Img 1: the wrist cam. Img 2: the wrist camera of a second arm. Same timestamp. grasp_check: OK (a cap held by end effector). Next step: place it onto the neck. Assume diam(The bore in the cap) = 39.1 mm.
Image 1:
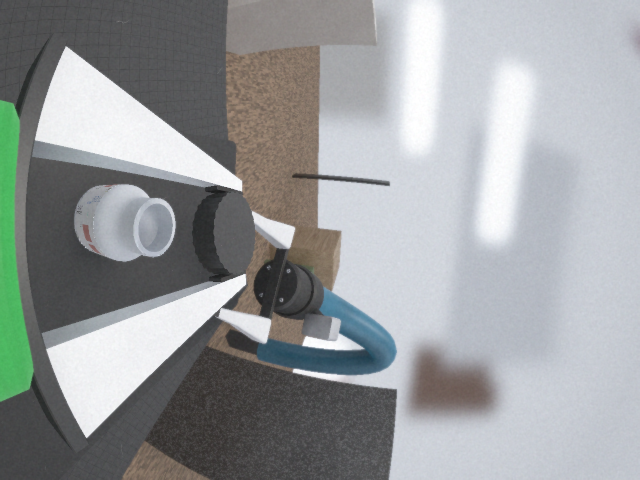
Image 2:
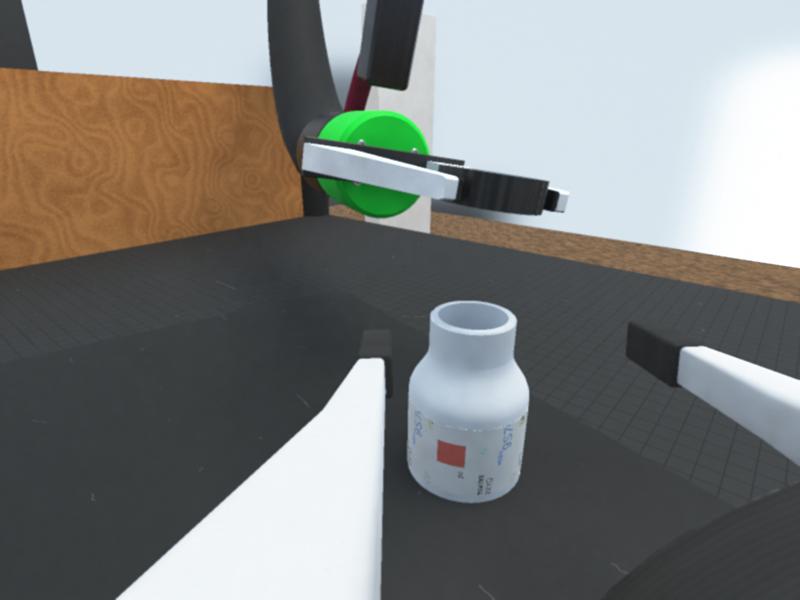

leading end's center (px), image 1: (217, 233)
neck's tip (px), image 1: (156, 227)
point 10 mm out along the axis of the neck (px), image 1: (166, 229)
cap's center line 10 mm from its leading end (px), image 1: (232, 233)
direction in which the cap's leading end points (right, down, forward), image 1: [-0.98, 0.03, 0.20]
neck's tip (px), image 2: (473, 315)
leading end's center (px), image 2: (487, 205)
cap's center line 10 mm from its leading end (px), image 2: (492, 179)
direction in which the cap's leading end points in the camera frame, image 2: [-0.15, 0.94, 0.30]
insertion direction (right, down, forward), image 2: [-0.01, 0.93, 0.36]
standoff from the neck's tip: 49 mm
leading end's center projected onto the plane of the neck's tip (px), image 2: (478, 316)
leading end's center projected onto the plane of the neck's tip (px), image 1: (159, 225)
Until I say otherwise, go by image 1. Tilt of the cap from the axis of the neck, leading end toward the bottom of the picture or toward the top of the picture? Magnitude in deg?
down, 9°
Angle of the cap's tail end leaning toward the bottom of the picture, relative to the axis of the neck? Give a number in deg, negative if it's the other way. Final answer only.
-9
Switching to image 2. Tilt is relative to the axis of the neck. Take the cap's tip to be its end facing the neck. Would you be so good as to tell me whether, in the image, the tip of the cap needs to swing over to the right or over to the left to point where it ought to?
It needs to swing 7° over to the right.
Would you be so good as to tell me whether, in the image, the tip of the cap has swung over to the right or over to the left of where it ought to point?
It has swung 7° over to the left.
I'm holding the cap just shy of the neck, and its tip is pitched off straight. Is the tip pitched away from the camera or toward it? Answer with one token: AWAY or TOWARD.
TOWARD
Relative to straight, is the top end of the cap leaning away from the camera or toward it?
It leans 5 degrees away from the camera.
